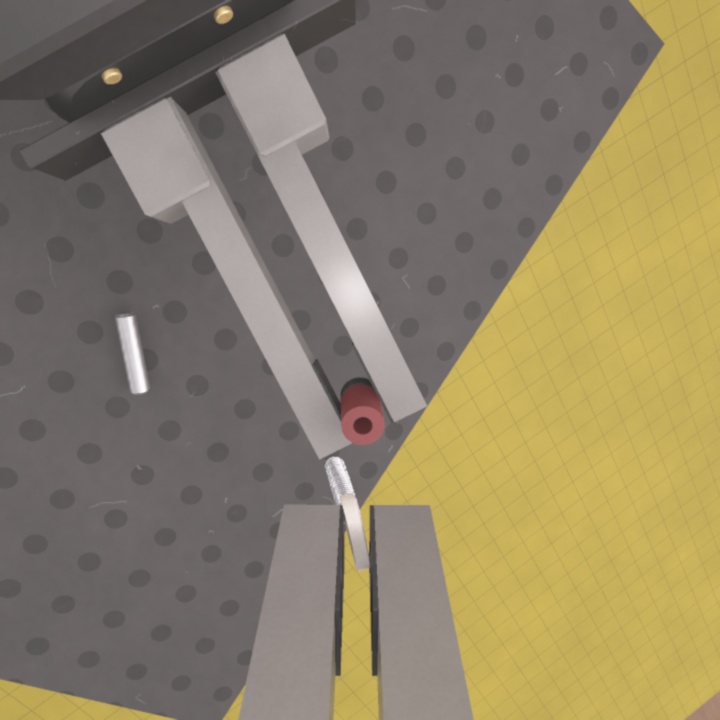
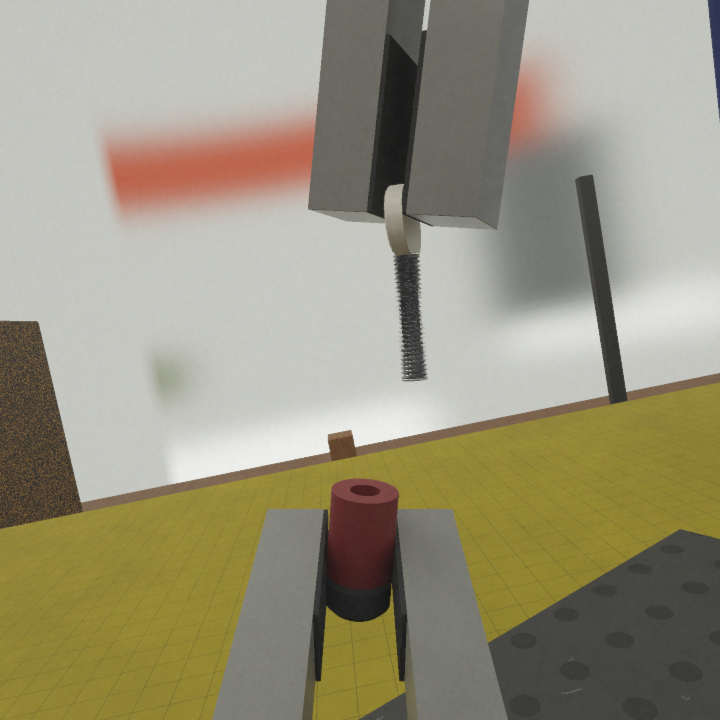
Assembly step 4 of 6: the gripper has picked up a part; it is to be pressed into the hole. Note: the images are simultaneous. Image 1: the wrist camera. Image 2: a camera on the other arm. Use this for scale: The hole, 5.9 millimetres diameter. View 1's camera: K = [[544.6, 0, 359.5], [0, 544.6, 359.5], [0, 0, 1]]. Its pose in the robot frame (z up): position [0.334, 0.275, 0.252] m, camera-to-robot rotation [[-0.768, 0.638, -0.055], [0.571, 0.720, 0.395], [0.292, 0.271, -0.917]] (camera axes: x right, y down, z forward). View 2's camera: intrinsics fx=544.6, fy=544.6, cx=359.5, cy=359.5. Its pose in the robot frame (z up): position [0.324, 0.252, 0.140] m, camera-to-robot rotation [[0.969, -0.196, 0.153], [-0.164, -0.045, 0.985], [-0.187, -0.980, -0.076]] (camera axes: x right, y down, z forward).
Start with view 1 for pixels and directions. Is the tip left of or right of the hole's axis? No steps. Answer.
left
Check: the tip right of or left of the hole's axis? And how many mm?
left, 8.5 mm
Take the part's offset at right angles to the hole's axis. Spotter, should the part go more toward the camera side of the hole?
No
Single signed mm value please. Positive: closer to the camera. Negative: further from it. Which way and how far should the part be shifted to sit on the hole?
-1.2
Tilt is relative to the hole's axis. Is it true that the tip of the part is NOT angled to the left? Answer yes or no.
no
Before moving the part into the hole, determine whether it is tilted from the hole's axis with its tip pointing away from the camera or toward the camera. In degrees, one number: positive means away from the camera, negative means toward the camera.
0
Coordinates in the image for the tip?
(334, 464)
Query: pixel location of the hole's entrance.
(362, 425)
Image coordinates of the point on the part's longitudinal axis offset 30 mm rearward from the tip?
(357, 537)
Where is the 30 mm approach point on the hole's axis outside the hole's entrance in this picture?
(368, 481)
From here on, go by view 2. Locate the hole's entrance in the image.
(365, 490)
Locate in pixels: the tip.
(414, 379)
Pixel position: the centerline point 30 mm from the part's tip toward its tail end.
(403, 210)
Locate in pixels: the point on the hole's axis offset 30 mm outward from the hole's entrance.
(376, 335)
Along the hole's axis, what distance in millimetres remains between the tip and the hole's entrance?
22.9 mm
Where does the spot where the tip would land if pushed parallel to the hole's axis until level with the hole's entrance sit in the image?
(404, 501)
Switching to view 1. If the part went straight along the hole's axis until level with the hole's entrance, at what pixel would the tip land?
(334, 424)
